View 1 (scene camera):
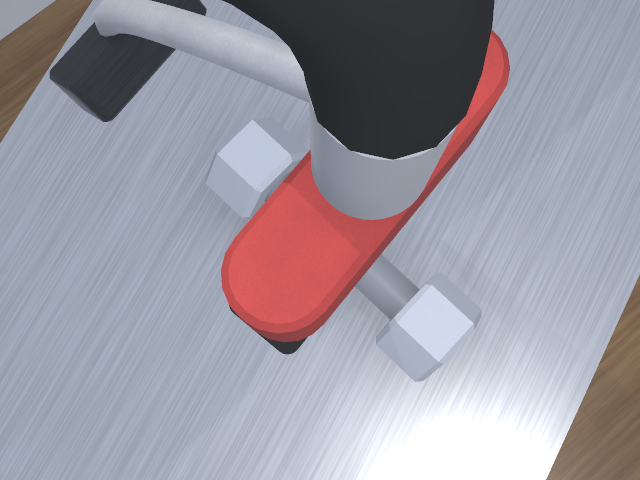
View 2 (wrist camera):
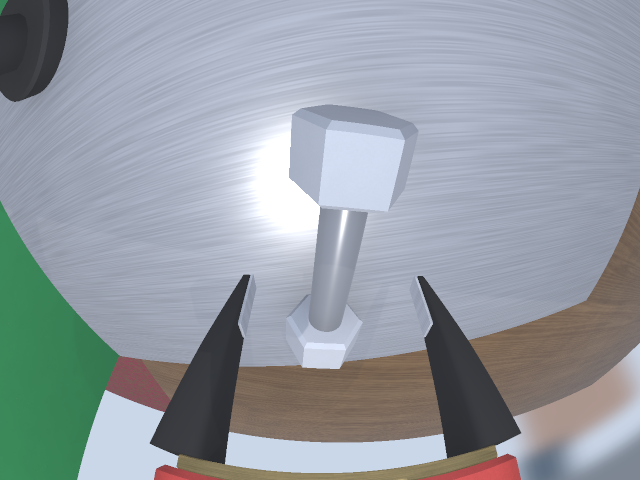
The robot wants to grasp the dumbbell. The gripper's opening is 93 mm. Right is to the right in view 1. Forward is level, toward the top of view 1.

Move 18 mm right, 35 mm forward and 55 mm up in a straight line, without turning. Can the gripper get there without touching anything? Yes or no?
Yes
